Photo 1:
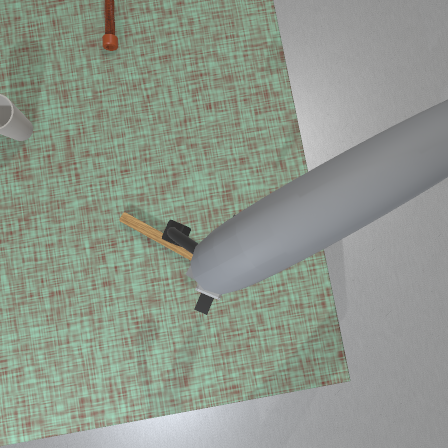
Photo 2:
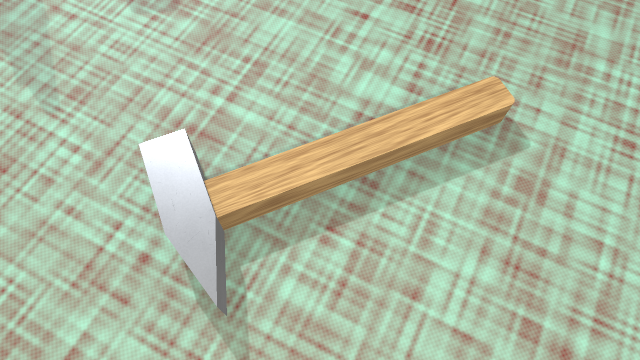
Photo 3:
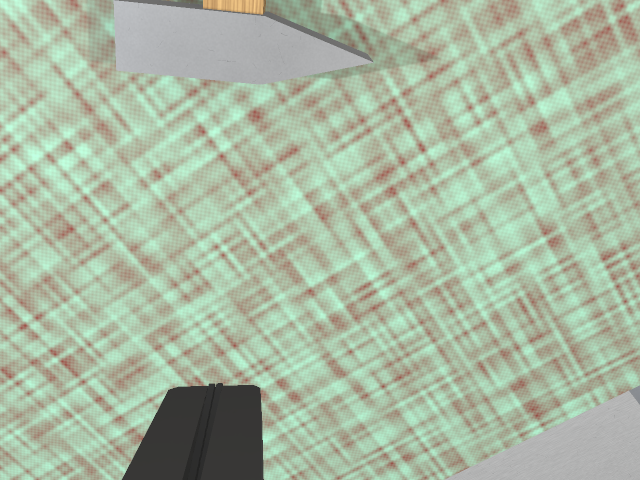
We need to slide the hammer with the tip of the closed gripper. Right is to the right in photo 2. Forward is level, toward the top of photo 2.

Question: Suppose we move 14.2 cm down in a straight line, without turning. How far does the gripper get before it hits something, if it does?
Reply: All the way
